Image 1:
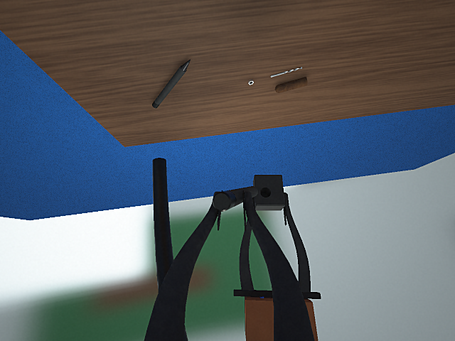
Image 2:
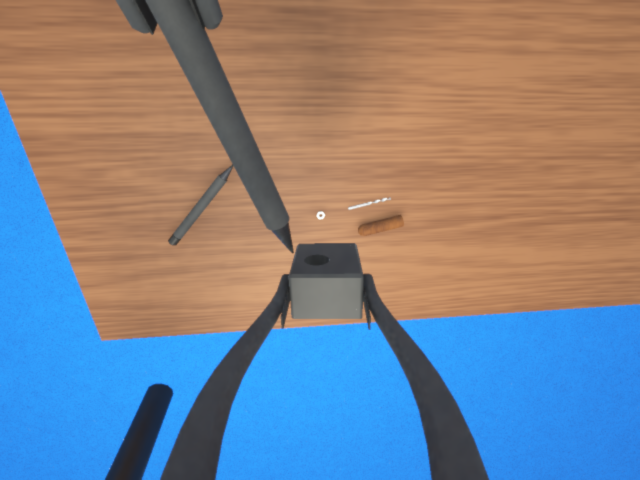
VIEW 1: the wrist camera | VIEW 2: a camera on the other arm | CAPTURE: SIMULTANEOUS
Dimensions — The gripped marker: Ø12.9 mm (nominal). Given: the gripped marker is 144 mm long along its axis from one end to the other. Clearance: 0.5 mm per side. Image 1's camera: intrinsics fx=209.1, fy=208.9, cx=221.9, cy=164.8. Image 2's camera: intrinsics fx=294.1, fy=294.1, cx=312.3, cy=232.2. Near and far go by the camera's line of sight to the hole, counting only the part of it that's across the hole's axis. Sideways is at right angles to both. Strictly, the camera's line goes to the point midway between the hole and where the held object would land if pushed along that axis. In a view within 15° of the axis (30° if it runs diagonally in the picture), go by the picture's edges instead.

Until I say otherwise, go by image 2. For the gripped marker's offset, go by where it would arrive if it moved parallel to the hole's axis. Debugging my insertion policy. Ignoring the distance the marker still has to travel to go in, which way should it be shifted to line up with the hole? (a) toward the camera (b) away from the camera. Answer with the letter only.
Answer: a

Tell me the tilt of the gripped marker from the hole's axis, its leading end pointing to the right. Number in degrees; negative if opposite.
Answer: 16

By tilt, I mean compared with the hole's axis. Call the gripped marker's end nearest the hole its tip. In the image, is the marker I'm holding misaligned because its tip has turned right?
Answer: Yes

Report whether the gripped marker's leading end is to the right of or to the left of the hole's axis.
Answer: left

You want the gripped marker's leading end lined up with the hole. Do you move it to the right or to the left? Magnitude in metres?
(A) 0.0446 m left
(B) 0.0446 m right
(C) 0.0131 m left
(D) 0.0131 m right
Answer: D

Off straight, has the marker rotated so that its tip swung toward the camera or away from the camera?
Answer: Away from the camera

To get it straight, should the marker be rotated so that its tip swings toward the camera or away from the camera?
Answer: Toward the camera

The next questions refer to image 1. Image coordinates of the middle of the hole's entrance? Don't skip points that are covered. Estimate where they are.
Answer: [265, 192]

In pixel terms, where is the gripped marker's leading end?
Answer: [255, 190]

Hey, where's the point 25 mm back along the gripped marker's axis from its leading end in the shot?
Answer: [252, 191]

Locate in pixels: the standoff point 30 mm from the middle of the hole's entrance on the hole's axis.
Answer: [268, 184]

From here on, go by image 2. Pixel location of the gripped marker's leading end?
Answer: [292, 252]

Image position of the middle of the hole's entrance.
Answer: [316, 259]

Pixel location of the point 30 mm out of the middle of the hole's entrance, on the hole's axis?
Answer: [315, 207]

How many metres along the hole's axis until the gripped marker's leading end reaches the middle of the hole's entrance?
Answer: 0.0040 m

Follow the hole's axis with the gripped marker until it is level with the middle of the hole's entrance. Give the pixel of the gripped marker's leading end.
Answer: [293, 259]

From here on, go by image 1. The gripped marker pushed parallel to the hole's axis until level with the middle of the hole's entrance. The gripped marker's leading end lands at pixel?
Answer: [255, 191]
